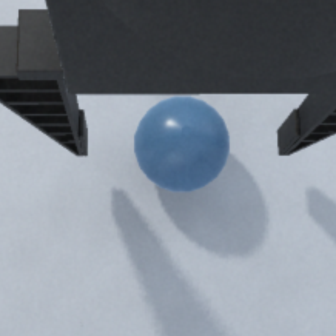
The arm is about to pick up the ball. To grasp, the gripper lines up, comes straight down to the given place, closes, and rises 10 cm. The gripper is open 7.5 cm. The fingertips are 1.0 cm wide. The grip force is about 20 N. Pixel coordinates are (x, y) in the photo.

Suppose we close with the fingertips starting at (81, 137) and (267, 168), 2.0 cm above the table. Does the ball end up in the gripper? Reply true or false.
true
